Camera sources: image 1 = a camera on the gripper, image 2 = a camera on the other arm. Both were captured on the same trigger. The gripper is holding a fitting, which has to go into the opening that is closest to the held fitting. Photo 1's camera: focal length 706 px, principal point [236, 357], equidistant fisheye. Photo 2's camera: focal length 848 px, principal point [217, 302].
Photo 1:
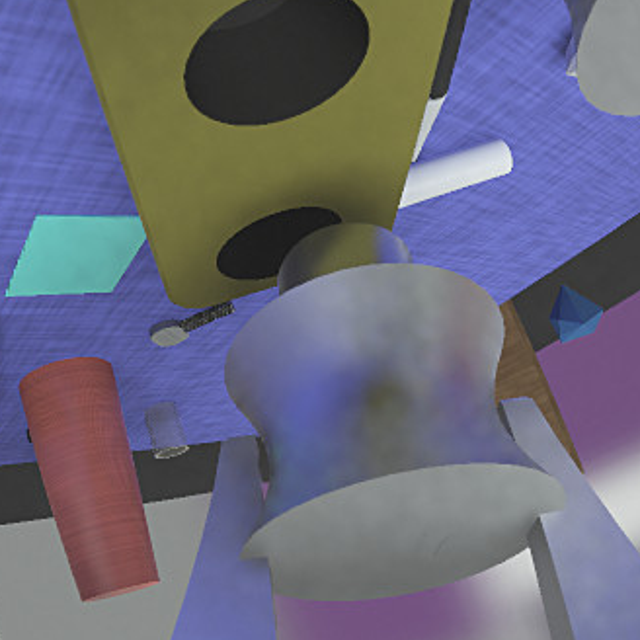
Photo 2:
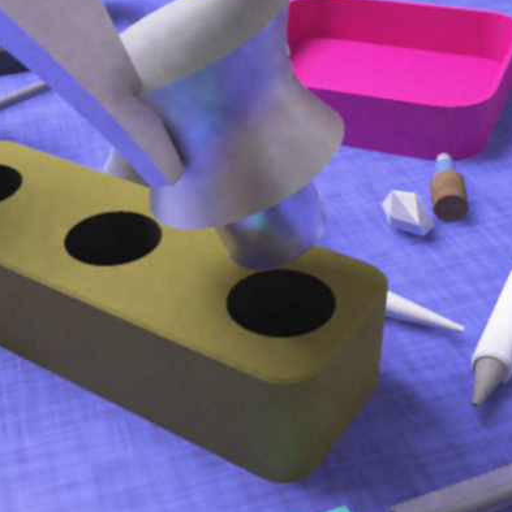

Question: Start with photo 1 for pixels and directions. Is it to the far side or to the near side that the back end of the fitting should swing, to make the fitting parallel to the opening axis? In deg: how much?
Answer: 20 degrees to the far side
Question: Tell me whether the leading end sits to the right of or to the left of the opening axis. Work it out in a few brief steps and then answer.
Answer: Leading end at [344, 271], opening at [280, 245]
Gap along the axis ≈ 14.4 mm
Pushed straight in, it lands at [322, 218]
Its miss has a component of 49.6 px right
Scale that way ≈ 4.21 px/mm
Offset = 49.6 / 4.21 = 11.8 mm
Answer: right
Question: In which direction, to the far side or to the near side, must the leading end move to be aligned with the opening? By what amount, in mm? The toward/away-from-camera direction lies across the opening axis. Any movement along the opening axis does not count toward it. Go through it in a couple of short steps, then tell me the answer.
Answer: Photo 1: leading end at [344, 271], opening at [280, 245]
Photo 2: leading end at [278, 236], opening at [280, 301]
Let g be the gap along the axis, d the offset away from photo 1's camera, and s the offset to the right in photo 1
s ≈ 11.8 mm
In photo 1 it looks 10.5 mm out along the axis: 0.89 g + 0.45 d - 0.02 s = 10.5
In photo 2 it looks -0.7 mm across the axis (right is positive): 0.94 d + 0.33 s = -0.7
Solving: g = 14.5 mm, d = -4.9 mm
Answer: 4.9 mm to the far side
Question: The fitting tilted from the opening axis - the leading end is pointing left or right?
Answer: right
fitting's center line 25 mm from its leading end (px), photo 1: [365, 358]
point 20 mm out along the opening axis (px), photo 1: [308, 318]
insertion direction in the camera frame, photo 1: [-0.30, -0.90, 0.33]
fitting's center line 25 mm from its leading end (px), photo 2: [245, 167]
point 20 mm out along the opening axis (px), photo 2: [281, 245]
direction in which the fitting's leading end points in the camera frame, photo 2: [0.40, 0.72, 0.56]
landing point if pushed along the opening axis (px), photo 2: [278, 275]
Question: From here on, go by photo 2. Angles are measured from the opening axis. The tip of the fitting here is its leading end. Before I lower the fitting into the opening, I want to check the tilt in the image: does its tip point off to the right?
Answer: Yes
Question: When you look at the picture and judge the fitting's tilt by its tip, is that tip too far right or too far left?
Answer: The tip is too far right.
